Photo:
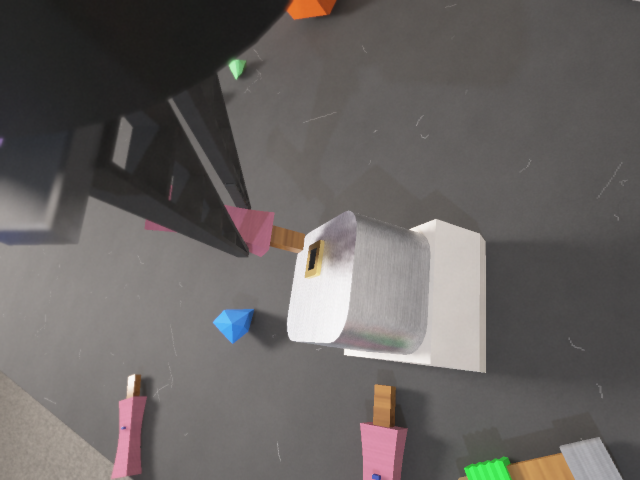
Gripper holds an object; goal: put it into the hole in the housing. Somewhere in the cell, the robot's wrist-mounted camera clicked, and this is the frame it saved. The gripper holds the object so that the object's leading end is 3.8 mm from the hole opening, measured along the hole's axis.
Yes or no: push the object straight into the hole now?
No. Turn the object 6° clockwise, as seen from its rear end. Move the object 5.7 mm toward the bottom of the picture and 7.8 mm toward the viewer. Then push it straight in.
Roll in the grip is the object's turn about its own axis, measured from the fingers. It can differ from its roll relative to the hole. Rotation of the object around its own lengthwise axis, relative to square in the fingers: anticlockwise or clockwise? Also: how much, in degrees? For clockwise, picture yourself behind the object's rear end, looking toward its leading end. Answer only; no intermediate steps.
0°
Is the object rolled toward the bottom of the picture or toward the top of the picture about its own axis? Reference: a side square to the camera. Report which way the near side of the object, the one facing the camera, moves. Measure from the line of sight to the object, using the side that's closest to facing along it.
up
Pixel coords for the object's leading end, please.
[302, 243]
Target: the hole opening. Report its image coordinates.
[312, 259]
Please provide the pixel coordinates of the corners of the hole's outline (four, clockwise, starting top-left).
[310, 250], [316, 248], [313, 268], [308, 270]
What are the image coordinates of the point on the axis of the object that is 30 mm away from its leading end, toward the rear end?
[239, 227]
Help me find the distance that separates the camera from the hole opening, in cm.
16.8 cm
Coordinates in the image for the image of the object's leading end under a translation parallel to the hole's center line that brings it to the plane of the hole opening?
[309, 245]
